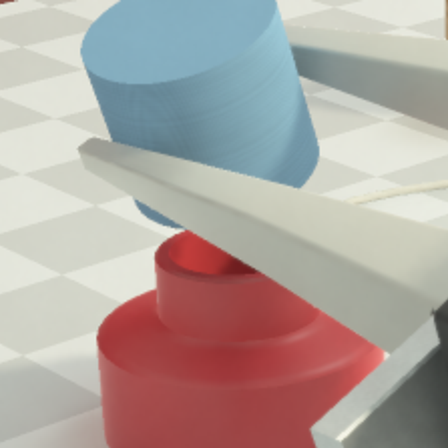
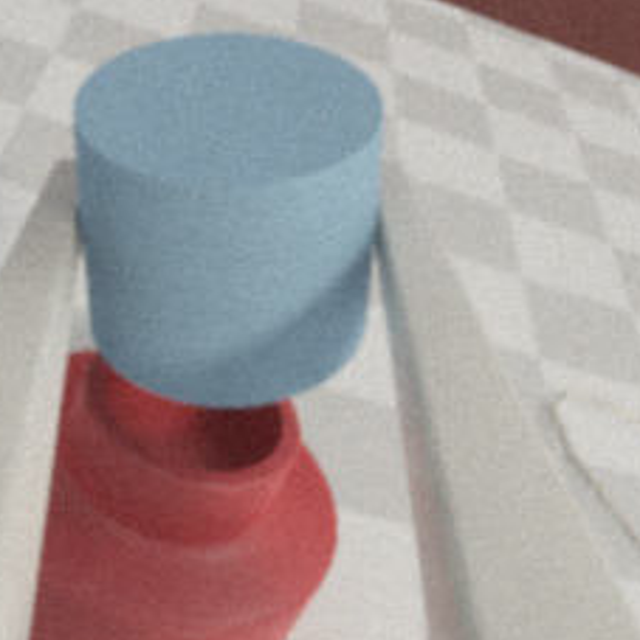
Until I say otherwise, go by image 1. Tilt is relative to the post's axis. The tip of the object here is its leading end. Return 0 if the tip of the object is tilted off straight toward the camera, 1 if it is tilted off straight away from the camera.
1
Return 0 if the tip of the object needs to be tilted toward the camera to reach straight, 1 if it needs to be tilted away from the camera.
0
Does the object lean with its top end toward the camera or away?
toward
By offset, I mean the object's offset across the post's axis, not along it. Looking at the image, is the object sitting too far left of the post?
Yes
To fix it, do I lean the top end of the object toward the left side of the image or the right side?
Right side
